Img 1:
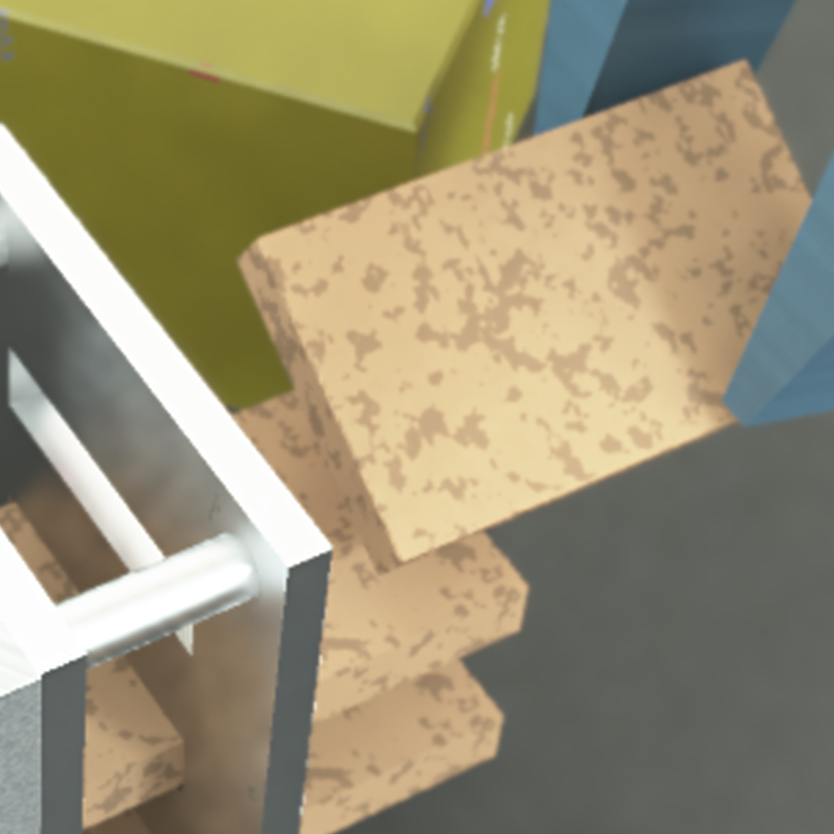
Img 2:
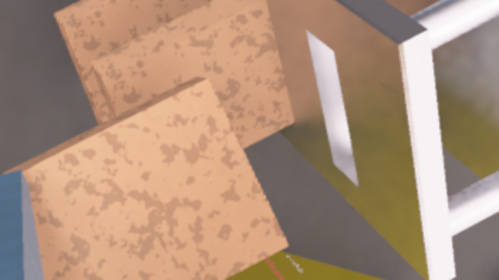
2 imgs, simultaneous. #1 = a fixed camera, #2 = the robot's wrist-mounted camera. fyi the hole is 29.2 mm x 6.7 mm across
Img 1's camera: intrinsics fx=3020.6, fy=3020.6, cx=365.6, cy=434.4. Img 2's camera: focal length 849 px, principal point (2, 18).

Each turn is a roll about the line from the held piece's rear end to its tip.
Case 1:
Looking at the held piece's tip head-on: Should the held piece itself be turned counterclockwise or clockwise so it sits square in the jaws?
Counterclockwise
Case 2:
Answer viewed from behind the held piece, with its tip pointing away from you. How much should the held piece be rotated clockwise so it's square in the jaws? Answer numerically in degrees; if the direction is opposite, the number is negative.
31
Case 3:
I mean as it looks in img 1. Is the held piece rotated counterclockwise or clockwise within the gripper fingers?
Clockwise
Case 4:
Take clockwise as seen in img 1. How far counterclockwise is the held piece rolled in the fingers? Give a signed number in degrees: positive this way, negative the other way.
-31
